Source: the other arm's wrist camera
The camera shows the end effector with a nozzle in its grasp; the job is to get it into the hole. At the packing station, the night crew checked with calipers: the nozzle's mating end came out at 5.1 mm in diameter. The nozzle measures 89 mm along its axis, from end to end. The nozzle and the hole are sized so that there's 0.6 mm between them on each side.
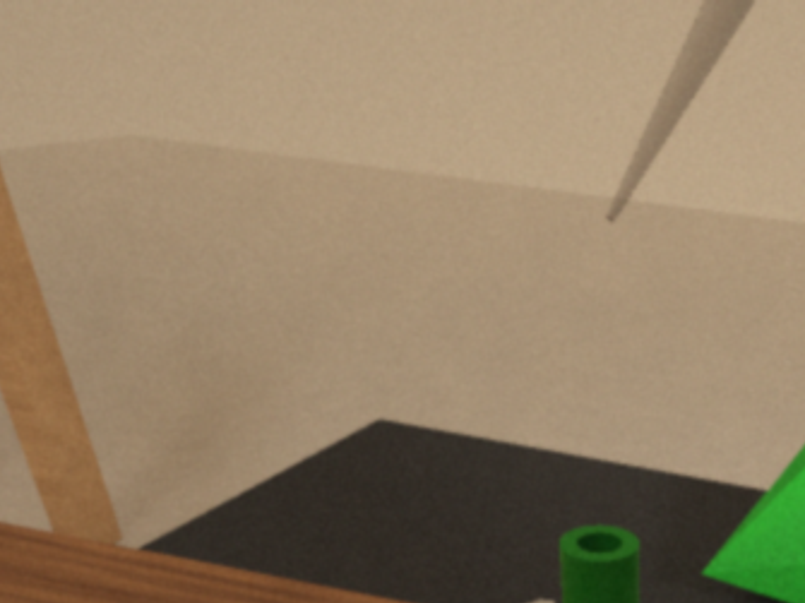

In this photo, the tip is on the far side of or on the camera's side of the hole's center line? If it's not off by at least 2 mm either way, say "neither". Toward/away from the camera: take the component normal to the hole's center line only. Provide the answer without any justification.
Camera's side

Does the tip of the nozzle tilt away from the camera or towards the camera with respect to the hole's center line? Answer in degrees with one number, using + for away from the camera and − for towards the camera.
5

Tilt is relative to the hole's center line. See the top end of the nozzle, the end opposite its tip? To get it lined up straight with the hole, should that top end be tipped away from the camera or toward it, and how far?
Away from the camera, 5 degrees.

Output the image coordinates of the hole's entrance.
(599, 542)

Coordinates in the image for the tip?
(609, 219)

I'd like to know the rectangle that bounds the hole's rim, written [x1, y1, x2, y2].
[576, 532, 622, 553]

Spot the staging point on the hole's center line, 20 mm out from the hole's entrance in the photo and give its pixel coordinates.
(596, 397)

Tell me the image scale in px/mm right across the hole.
7.4

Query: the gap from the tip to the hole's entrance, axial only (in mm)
40.9 mm

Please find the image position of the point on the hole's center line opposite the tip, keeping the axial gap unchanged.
(591, 214)

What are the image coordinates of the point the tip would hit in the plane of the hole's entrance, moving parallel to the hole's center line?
(614, 551)
